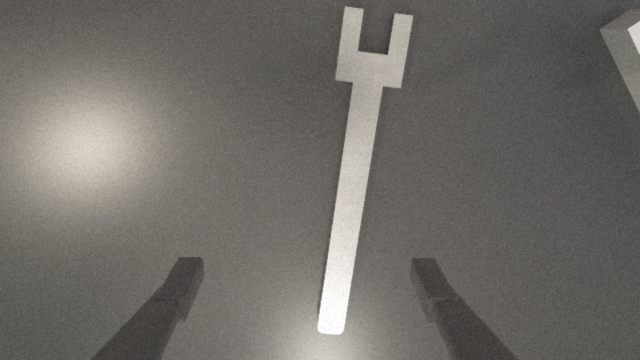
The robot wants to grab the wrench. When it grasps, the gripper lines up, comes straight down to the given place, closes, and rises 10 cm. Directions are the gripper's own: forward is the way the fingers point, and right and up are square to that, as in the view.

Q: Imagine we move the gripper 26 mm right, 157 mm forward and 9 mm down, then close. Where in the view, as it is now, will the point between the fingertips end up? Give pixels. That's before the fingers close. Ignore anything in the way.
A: (349, 166)

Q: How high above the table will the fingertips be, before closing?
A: 4 mm

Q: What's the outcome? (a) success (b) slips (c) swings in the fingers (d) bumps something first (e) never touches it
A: a

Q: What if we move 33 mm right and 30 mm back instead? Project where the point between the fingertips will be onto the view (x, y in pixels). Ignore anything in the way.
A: (430, 323)

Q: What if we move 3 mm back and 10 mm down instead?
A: (306, 300)

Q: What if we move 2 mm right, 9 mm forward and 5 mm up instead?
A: (313, 241)
